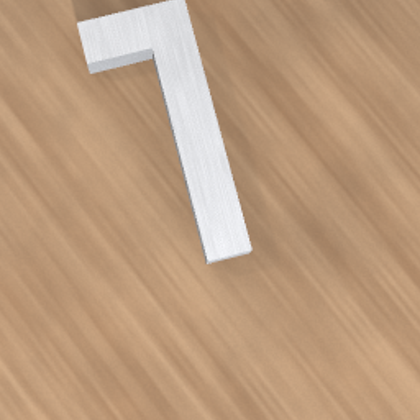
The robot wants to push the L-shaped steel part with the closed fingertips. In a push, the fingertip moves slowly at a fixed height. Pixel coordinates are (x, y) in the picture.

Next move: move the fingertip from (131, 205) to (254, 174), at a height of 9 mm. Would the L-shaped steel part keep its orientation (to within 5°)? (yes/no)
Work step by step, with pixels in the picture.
In the picture, it goes mostly right.
The center of mass is at (178, 111).
The push's line passes below the center of mass.
Pushing right, below the center of mass, turns it counterclockwise.
Answer: no
